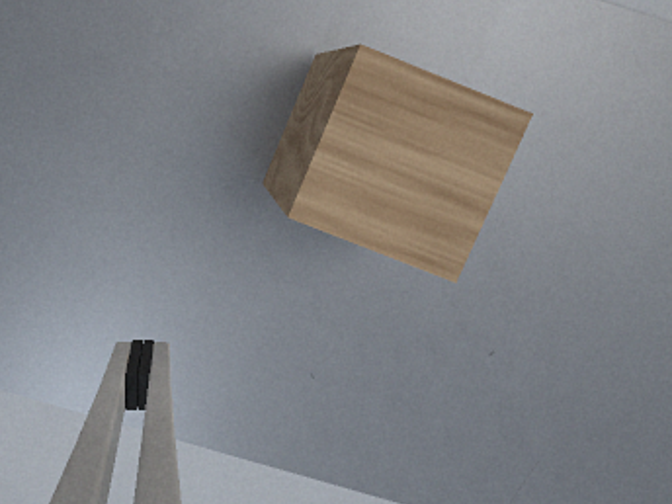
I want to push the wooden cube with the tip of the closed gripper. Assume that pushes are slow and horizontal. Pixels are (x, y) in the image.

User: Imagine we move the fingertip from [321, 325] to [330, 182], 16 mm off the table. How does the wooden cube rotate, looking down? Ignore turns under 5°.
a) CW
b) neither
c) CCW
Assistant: a
